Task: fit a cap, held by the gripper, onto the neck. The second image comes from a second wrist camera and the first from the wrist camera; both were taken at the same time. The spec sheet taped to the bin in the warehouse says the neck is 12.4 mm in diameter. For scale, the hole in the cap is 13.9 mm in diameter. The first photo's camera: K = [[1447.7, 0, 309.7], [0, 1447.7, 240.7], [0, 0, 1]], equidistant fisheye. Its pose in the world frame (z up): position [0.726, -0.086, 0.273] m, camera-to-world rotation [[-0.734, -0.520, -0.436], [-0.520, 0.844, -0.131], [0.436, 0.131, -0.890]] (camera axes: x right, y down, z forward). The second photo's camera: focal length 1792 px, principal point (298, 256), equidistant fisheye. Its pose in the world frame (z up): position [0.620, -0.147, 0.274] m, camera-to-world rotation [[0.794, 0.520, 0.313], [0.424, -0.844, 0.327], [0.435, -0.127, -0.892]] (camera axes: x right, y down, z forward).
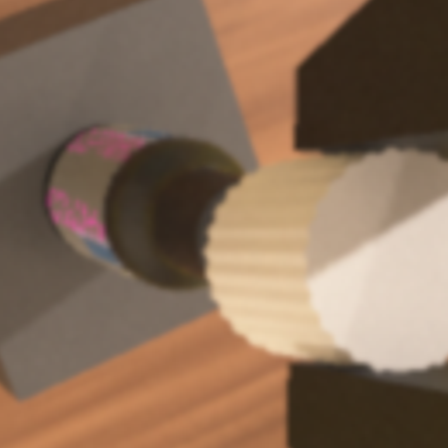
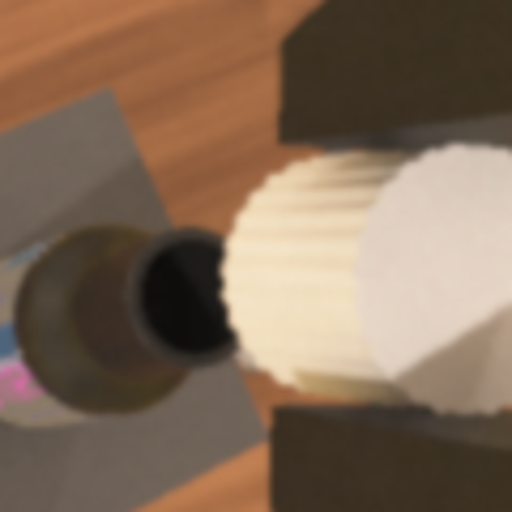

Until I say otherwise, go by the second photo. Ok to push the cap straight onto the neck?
No. Swing the cap's rear end 7° toward the top of the picture, pivoting on its leading end. Move the cap 1.3 mm toward the top of the picture and 3.5 mm to the near side. Then slide it straight on.
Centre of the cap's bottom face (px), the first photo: (295, 257)
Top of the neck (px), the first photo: (251, 236)
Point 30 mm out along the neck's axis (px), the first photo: (386, 279)
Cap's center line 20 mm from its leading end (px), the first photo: (400, 260)
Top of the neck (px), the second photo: (194, 296)
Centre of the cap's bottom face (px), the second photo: (332, 275)
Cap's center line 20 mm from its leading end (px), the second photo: (466, 279)
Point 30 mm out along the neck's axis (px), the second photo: (355, 251)
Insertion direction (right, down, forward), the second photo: [-0.43, 0.13, 0.89]
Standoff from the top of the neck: 18.9 mm
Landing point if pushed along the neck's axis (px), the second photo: (234, 301)
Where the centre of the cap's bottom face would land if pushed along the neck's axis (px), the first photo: (220, 232)
